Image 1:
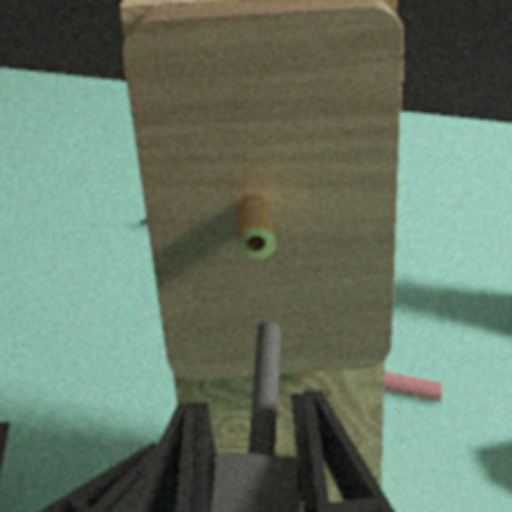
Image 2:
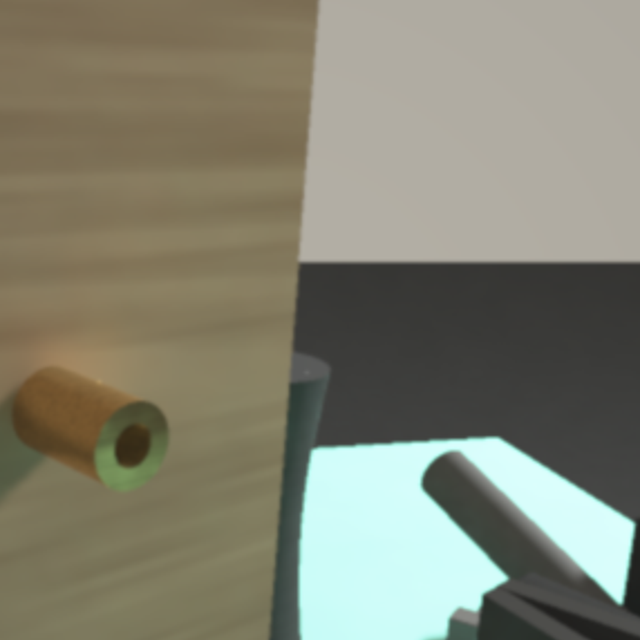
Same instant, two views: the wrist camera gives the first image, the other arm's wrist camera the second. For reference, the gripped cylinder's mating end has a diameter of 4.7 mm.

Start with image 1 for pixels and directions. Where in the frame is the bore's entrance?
[256, 243]

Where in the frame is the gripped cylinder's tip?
[269, 326]

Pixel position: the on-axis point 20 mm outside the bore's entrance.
[259, 296]

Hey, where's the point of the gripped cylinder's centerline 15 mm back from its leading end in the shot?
[264, 407]

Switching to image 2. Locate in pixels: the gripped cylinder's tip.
[440, 469]

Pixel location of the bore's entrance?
[132, 446]

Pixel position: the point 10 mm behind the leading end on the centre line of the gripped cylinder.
[519, 547]

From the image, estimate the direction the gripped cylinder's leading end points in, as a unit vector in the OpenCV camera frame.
[-0.53, -0.58, 0.62]

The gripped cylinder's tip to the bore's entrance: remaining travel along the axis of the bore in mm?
39.3 mm

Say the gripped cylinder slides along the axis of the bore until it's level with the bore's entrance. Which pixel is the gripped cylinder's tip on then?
[146, 360]

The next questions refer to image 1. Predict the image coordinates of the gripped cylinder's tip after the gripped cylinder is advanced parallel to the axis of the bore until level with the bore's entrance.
[259, 212]

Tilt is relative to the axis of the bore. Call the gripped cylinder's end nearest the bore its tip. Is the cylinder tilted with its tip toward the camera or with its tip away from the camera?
It's tilted 20° with its tip toward the camera.

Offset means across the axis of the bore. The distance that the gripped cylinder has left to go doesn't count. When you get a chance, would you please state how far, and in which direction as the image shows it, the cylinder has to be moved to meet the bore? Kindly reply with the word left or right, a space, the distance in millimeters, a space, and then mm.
left 1.5 mm

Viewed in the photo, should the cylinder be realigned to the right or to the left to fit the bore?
Left

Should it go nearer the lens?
No

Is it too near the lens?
Yes

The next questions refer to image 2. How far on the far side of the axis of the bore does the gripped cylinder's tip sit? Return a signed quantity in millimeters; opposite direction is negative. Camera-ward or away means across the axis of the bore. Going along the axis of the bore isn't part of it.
-3.0
